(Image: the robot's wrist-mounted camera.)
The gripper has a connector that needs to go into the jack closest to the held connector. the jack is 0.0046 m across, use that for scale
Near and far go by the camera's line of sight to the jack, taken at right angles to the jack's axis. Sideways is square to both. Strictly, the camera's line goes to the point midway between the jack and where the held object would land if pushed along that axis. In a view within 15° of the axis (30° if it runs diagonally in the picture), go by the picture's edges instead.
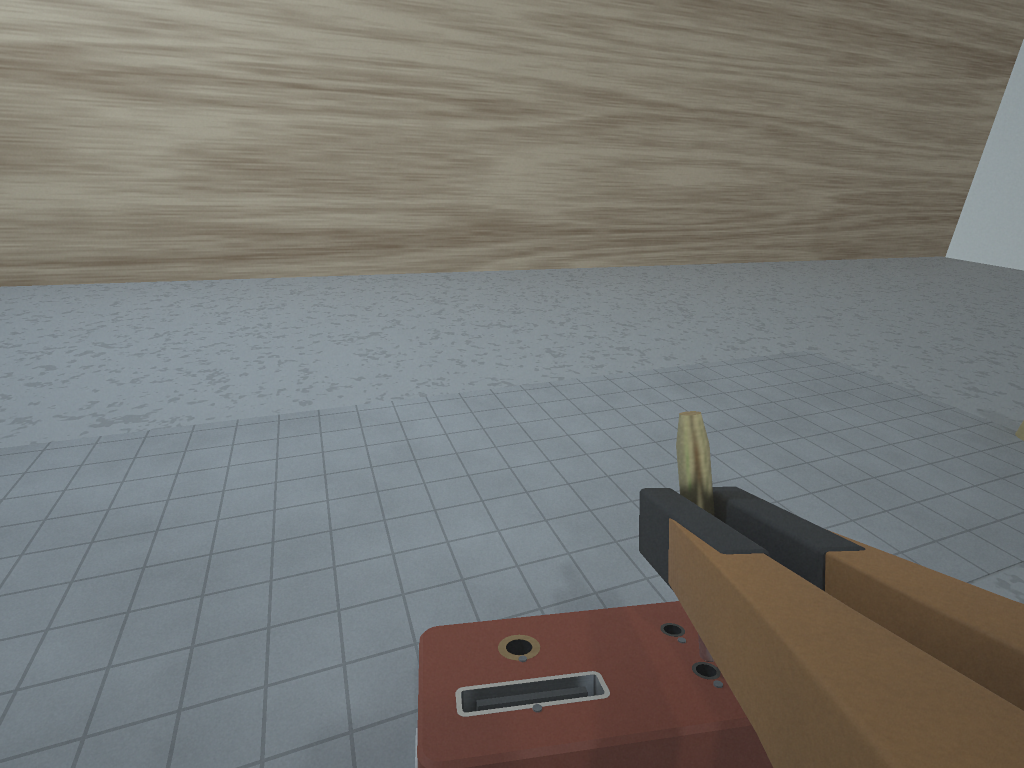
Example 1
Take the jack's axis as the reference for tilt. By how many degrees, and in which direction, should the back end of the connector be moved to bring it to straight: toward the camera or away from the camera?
3°, away from the camera

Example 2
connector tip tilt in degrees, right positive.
5

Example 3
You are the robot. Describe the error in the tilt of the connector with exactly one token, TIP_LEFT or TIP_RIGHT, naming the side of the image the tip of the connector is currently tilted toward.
TIP_RIGHT
